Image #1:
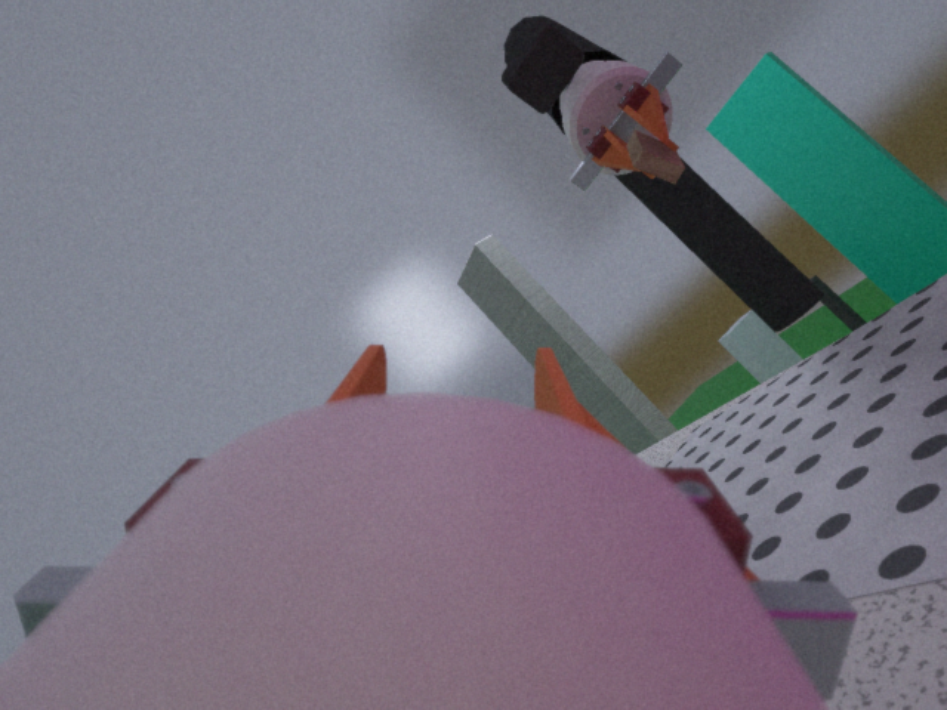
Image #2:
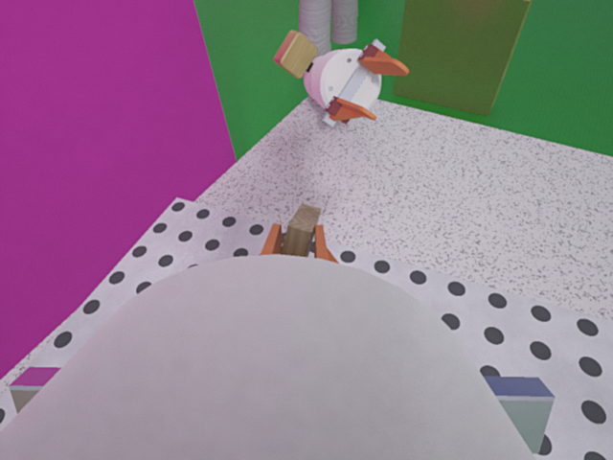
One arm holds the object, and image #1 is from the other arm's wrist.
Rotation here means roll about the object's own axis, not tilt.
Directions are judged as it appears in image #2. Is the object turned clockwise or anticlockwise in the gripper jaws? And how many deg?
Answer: Clockwise, 13 degrees

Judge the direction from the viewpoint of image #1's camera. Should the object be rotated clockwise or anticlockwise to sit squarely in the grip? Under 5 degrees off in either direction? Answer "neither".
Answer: Clockwise

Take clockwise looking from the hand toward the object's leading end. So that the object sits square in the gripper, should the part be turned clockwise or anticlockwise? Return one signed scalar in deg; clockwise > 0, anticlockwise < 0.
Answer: -13

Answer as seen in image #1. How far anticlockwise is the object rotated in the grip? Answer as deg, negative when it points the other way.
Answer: 13
